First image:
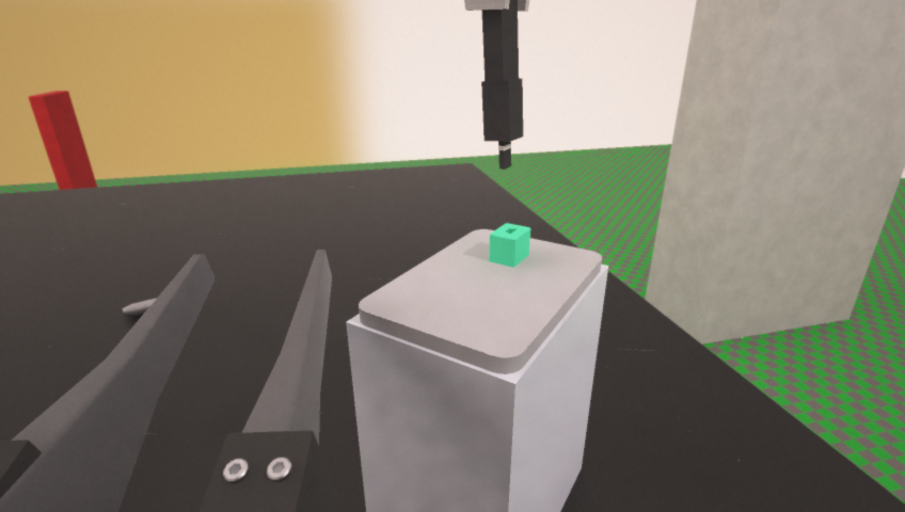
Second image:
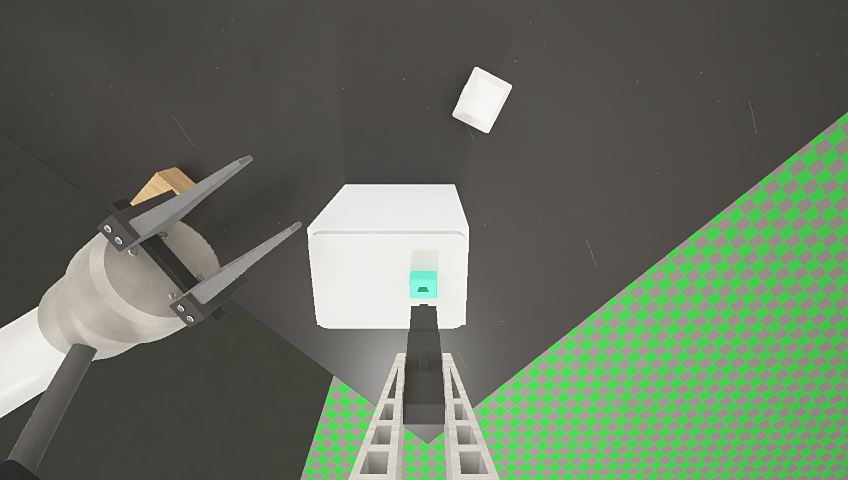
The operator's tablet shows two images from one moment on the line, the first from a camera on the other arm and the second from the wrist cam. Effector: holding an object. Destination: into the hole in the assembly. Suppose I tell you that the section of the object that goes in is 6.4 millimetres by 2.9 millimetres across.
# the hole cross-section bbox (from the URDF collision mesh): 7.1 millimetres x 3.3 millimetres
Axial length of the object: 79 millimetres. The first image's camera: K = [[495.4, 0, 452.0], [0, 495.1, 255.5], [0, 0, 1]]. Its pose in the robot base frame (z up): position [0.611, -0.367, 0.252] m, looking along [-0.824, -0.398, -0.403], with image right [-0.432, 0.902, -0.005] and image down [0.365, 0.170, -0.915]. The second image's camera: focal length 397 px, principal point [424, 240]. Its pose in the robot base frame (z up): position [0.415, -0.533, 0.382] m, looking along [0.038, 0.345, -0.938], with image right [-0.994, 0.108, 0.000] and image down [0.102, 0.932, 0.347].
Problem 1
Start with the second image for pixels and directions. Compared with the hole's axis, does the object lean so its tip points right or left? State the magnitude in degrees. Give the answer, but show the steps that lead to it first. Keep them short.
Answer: Tip at [423, 306]
50 mm back along its center line: [423, 362]
If it were straight, that would be at [423, 370]
The difference has a component of 0.2 px right
At about 2.58 px/mm, that's 0.2 / 2.58 = 0.1 mm
Its tail end leans asin(0.1 / 50) = 0° that way
=> 0 degrees
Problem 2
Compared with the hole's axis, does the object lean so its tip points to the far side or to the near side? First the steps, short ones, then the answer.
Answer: Tip at [423, 306]
50 mm back along its center line: [423, 362]
If it were straight, that would be at [423, 370]
The difference has a component of 8.1 px to the near side
At about 2.13 px/mm, that's 8.1 / 2.13 = 3.8 mm
Its tail end leans asin(3.8 / 50) = 4° that way, so its tip points to the far side
=> Far side
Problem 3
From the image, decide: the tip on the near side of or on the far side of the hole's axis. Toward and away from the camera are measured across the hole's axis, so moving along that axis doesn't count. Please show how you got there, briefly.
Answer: The second image: tip at [423, 306], hole at [423, 289]
The first image: tip at [504, 167], hole at [510, 230]
Let g be the gap along the axis, d the offset away from the second image's camera, and s the offset to the right in the second image
s ≈ 0.4 mm
In the second image it looks 8.5 mm out along the axis: 0.46 g + 0.89 d = 8.5
In the first image it looks 25.0 mm out along the axis: 0.94 g - 0.15 d + 0.32 s = 25.0
Solving: g = 25.9 mm, d = -3.8 mm
=> Near side
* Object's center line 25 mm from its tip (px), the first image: [502, 102]
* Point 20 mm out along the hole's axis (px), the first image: [512, 184]
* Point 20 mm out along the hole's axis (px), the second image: [422, 307]
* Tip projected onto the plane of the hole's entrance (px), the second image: [423, 283]
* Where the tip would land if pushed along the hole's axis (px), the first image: [502, 228]
